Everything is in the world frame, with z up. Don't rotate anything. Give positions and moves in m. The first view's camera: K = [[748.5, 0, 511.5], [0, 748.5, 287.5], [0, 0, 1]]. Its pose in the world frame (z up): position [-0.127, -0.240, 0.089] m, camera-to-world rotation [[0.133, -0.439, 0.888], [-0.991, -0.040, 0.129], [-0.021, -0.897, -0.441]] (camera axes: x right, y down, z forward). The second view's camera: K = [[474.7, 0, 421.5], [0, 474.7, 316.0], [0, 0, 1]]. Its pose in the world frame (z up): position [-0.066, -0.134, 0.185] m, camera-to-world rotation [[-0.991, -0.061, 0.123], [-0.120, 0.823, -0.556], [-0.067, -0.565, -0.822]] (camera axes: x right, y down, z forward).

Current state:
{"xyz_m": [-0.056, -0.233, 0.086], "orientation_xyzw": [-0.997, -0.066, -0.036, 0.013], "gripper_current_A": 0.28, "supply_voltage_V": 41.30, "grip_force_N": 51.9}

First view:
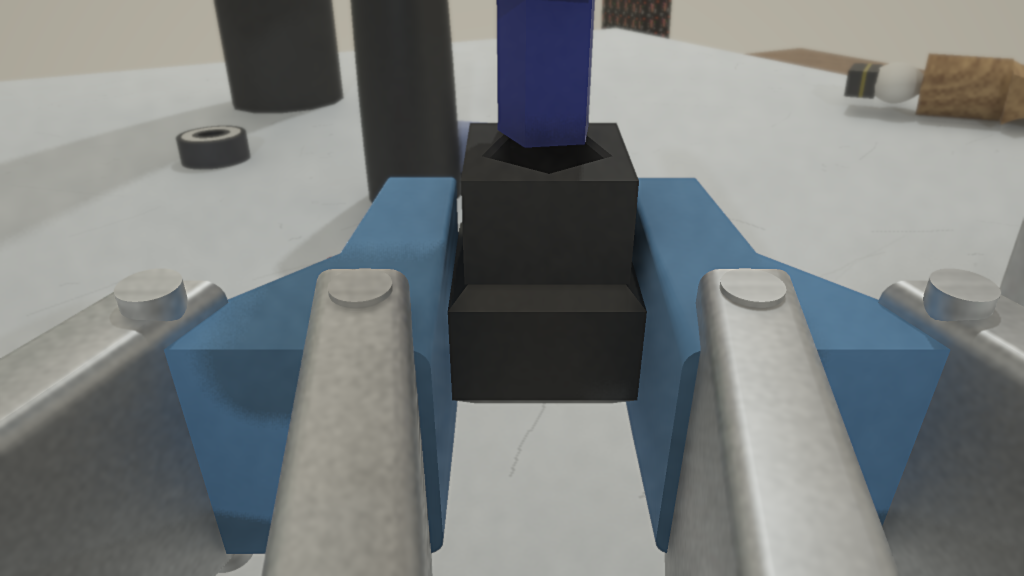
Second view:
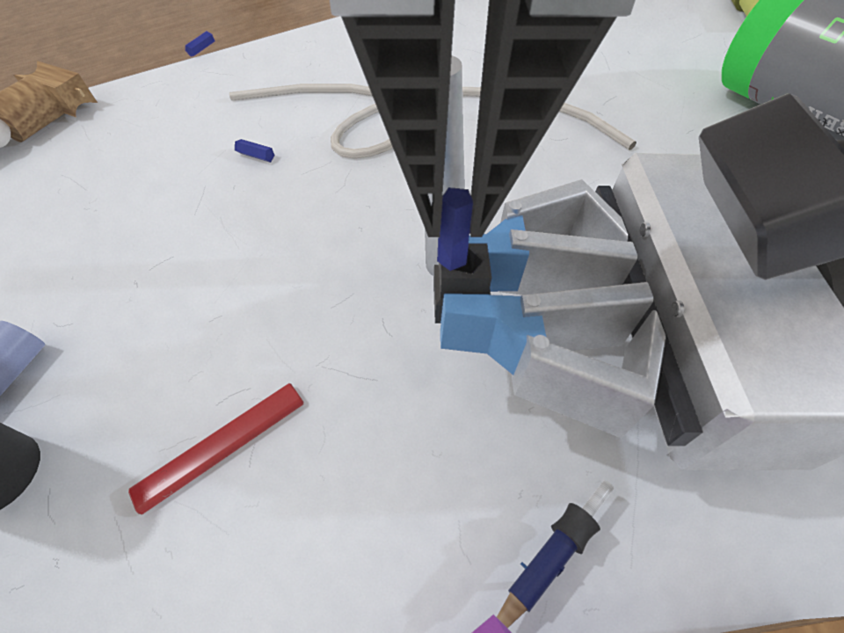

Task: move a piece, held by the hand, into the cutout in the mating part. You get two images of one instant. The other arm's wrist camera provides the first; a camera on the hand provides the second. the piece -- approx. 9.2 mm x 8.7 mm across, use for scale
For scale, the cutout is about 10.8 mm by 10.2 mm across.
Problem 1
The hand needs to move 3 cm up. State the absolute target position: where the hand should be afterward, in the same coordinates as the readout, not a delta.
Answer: [-0.056, -0.233, 0.116]
